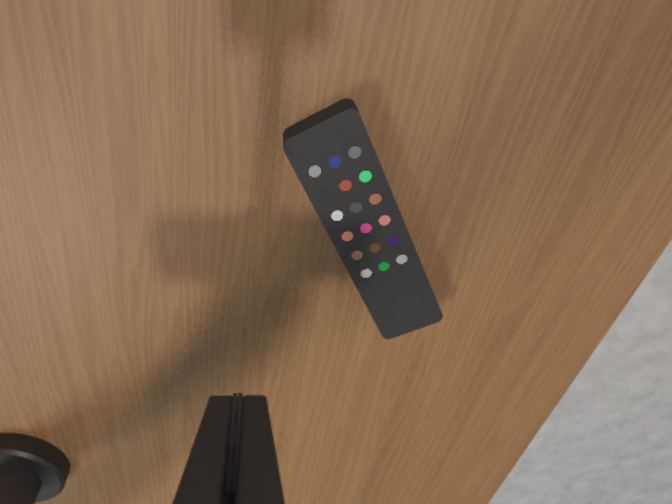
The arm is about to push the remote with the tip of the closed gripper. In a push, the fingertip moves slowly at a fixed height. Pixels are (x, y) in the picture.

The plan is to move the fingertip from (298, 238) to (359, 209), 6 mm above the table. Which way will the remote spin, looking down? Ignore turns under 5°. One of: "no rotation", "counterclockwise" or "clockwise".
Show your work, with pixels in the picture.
In the picture, it goes mostly right.
The center of mass is at (370, 235).
The push's line passes above the center of mass.
Pushing right, above the center of mass, turns it clockwise.
Answer: clockwise
